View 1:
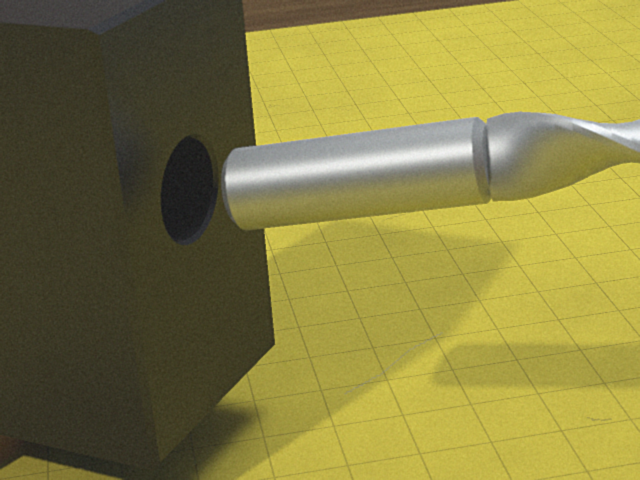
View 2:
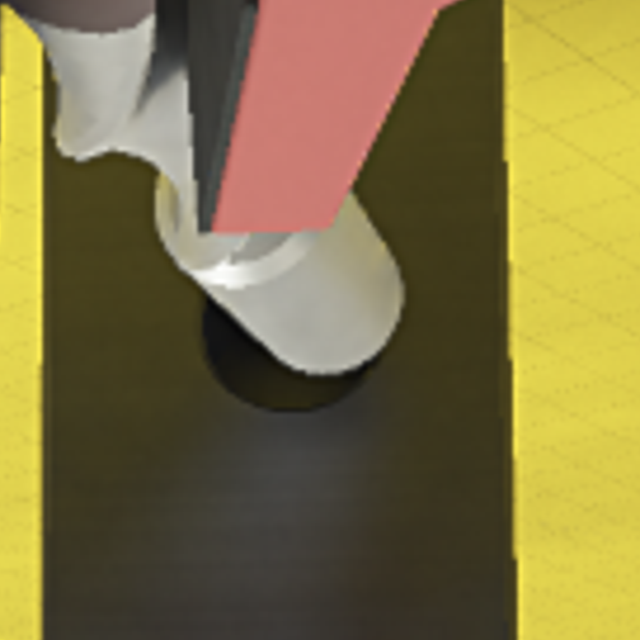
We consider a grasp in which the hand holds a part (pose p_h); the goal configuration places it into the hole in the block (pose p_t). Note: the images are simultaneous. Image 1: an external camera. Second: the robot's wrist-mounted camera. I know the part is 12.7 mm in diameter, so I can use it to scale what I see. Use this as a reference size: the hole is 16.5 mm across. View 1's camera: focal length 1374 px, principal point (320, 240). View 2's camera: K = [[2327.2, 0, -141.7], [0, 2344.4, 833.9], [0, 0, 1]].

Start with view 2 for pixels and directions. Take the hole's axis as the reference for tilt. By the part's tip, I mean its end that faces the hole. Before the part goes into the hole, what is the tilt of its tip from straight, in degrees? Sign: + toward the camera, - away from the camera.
-10°
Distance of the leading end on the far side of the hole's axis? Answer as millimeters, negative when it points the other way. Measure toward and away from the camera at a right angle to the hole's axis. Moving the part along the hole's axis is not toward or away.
-2
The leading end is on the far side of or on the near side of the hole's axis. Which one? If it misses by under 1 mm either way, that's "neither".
near side
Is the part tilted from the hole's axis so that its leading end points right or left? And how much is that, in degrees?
right, 10°
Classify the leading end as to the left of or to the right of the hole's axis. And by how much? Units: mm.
right, 3 mm
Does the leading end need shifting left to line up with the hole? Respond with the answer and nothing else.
yes
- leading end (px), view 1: (234, 190)
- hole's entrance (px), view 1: (190, 189)
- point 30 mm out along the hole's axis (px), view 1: (362, 212)
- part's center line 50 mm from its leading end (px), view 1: (558, 151)
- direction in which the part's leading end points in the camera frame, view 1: [-0.94, 0.10, 0.32]
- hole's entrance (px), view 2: (293, 318)
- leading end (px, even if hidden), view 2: (330, 302)
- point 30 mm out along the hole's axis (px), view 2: (300, 181)
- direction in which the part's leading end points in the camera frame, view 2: [0.35, -0.02, 0.94]
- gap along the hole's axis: 10 mm
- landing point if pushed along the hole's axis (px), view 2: (326, 342)
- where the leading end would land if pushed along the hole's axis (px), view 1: (179, 183)
